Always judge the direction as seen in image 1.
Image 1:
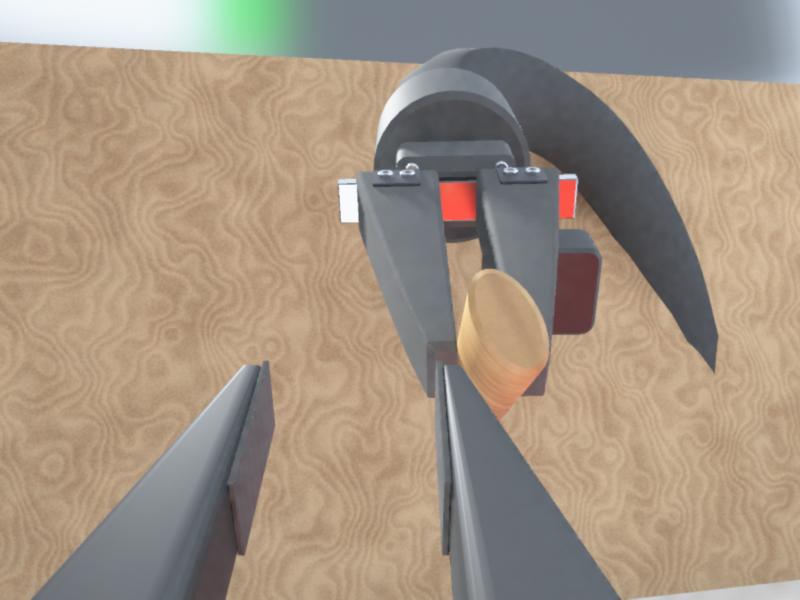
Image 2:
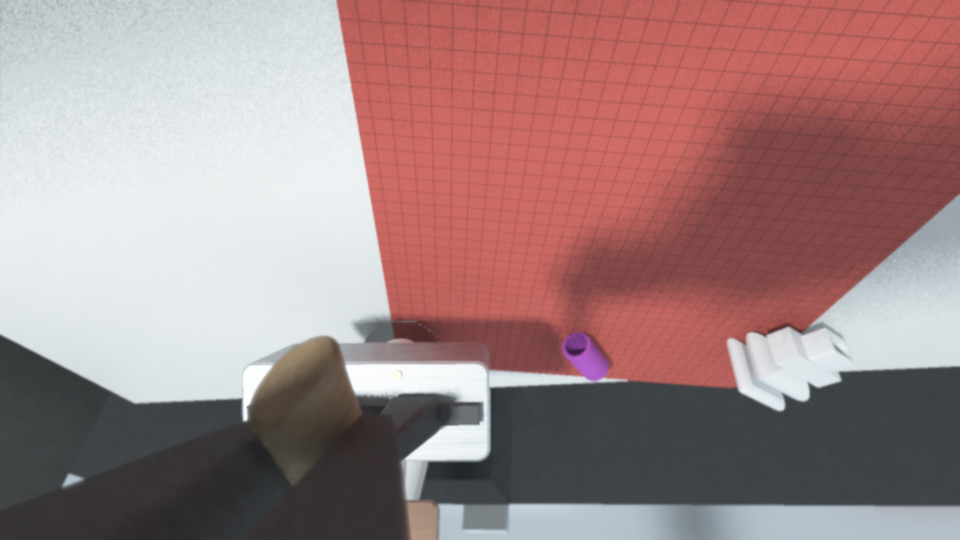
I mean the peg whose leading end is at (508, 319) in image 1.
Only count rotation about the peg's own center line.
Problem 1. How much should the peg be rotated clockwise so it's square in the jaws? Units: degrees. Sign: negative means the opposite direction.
25
